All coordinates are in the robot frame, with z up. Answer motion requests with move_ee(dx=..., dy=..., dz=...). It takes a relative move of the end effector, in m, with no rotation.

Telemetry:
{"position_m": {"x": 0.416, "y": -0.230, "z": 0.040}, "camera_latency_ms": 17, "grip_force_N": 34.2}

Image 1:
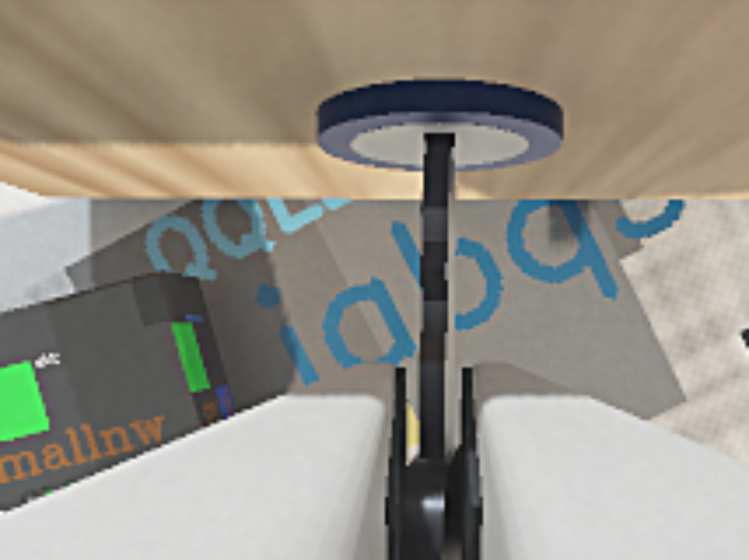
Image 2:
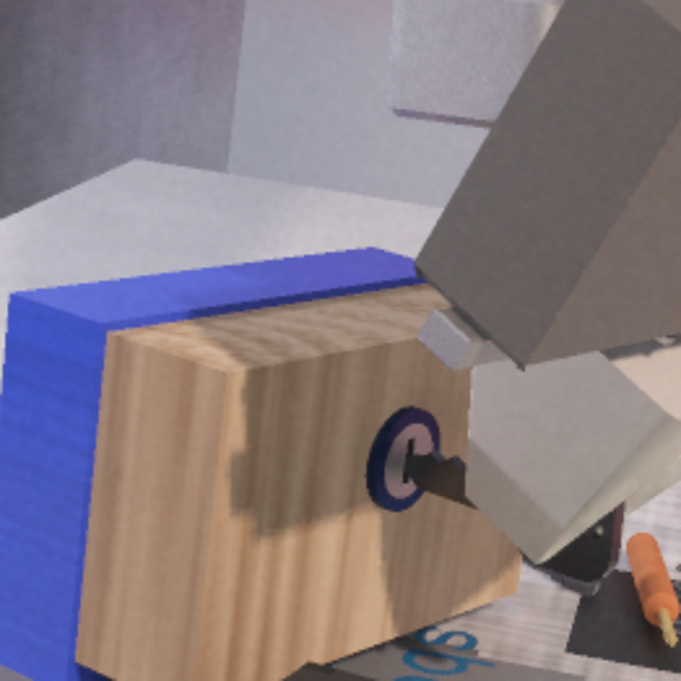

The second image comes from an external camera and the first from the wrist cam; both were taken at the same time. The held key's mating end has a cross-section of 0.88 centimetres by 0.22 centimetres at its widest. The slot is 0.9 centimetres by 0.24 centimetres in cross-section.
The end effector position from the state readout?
{"x": 0.416, "y": -0.230, "z": 0.040}
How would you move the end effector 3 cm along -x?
move_ee(dx=-0.030, dy=0.000, dz=0.000)
